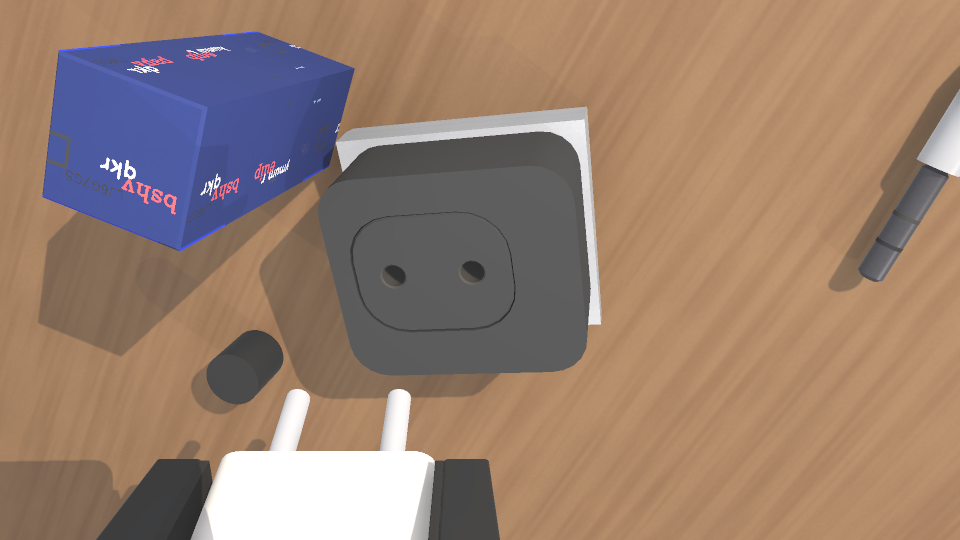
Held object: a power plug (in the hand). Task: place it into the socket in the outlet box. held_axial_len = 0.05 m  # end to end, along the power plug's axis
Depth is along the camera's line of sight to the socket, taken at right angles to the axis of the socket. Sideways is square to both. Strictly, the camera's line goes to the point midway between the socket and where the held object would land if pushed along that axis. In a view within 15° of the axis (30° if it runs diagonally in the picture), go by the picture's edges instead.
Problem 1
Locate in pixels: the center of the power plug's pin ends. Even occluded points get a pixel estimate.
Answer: (349, 396)

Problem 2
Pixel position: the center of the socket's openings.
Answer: (432, 274)

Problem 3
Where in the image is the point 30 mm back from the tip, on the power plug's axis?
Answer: (321, 525)

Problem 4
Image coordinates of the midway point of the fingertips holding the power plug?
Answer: (326, 501)

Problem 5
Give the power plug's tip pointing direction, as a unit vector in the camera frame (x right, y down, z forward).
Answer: [0.00, -0.53, 0.85]

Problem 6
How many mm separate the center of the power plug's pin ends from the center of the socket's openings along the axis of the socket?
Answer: 41.8 mm

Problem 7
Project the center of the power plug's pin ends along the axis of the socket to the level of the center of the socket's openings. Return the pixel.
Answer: (404, 290)

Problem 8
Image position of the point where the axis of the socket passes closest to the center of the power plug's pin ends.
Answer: (383, 379)

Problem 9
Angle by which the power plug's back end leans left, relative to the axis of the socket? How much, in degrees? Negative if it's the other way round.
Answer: -10.4

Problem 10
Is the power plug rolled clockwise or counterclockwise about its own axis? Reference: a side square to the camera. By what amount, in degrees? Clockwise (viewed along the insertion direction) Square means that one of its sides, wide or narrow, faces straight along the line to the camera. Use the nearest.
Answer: counterclockwise, 14.3°

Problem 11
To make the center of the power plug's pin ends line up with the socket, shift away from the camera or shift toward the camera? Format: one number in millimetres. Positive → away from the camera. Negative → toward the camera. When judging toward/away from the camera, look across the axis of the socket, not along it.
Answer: -7.2

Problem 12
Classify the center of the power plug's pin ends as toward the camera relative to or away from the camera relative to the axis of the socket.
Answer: away

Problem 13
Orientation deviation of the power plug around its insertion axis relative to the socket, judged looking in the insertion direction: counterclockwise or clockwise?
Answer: clockwise

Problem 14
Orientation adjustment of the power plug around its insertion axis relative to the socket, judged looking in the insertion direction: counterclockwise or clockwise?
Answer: counterclockwise

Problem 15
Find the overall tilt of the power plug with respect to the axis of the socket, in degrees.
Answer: 10.4°
